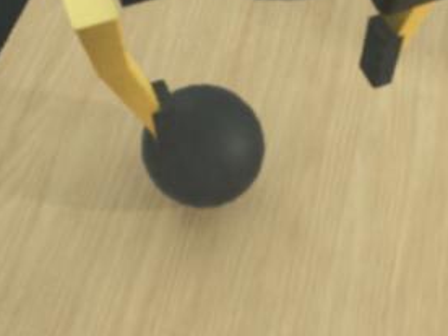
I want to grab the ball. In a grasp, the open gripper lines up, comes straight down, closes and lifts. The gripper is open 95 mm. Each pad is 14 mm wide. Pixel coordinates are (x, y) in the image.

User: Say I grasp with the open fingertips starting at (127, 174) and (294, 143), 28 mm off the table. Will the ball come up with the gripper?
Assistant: Yes
